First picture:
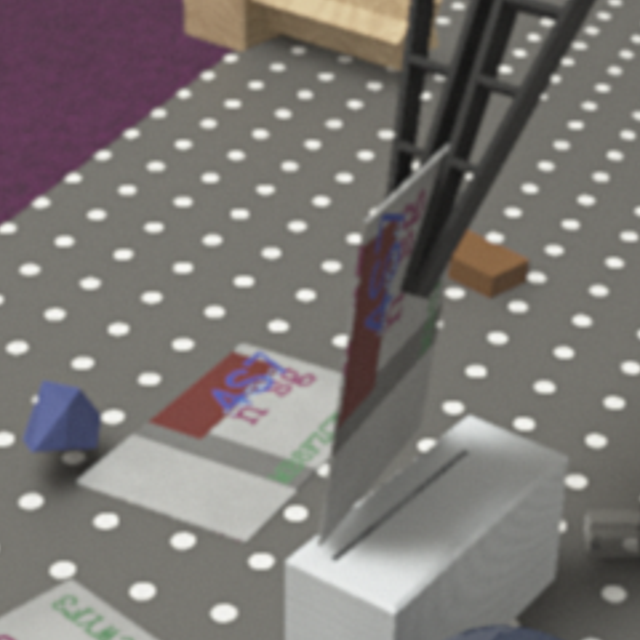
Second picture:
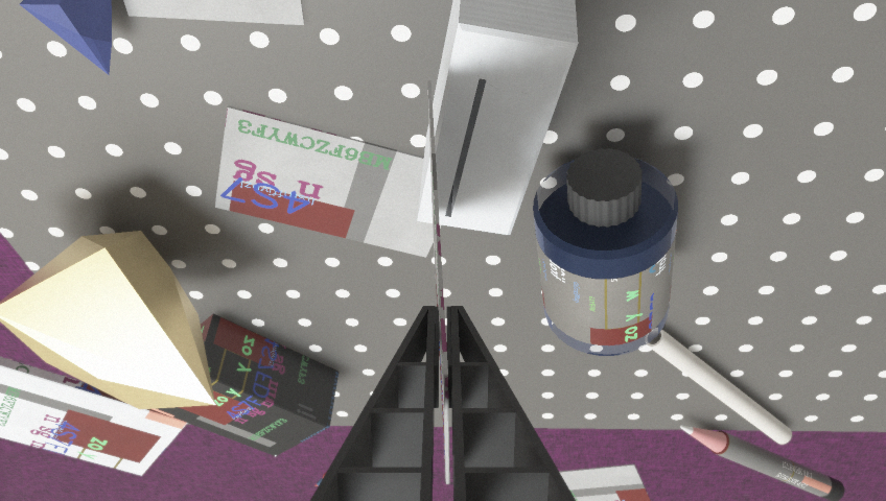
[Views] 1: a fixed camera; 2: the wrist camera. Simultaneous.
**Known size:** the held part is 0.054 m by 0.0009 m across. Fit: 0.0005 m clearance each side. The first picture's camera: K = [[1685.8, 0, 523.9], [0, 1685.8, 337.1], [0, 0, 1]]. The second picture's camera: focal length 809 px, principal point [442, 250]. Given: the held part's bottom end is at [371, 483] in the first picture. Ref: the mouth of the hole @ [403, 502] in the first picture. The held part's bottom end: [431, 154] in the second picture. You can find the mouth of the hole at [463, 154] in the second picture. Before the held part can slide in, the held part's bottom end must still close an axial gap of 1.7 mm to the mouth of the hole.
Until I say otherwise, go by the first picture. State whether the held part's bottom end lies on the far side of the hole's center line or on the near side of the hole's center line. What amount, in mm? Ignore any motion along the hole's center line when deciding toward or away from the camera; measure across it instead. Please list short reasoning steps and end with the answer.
The first picture: tip at [371, 483], hole at [403, 502]
The second picture: tip at [431, 154], hole at [463, 154]
Let g be the gap along the axis, d the offset away from the first picture's camera, and s the offset to the right in the first picture
s ≈ -7.7 mm
In the first picture it looks 4.2 mm out along the axis: 0.81 g + 0.59 d + 0.01 s = 4.2
In the second picture it looks 0.6 mm out along the axis: 0.7 g - 0.64 d - 0.32 s = 0.6
Solving: g = 1.8 mm, d = 4.8 mm
=> 4.8 mm to the far side
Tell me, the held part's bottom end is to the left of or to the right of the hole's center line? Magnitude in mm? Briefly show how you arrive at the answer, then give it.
Tip at [371, 483], hole at [403, 502]
Gap along the axis ≈ 1.7 mm
Pushed straight in, it lands at [371, 489]
Its miss has a component of 32.5 px left
Scale that way ≈ 4.2 px/mm
Offset = 32.5 / 4.2 = 7.7 mm
=> 7.7 mm left
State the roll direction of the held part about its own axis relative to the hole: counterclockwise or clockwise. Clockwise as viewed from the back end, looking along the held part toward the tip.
counterclockwise
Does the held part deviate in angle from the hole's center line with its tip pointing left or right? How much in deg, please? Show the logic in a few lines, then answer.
Tip at [371, 483]
50 mm back along its center line: [399, 311]
If it were straight, that would be at [379, 302]
The difference has a component of 20.7 px right
At about 4.49 px/mm, that's 20.7 / 4.49 = 4.6 mm
Its back end leans asin(4.6 / 50) = 5° that way, so its tip points left
=> 5° left
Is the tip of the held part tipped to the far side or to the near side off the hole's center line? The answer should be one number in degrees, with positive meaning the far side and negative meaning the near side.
3
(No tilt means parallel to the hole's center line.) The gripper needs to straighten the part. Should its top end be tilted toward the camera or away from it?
away
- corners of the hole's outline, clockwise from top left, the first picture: [330, 557], [462, 450], [468, 452], [337, 561]
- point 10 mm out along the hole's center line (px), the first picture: [405, 468]
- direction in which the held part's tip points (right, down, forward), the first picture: [-0.17, 0.82, 0.55]
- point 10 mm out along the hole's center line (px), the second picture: [462, 179]
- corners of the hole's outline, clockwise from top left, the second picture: [478, 80], [486, 81], [451, 216], [445, 215]
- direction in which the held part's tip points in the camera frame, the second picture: [-0.05, -0.79, 0.62]
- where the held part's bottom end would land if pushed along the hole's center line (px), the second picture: [432, 150]
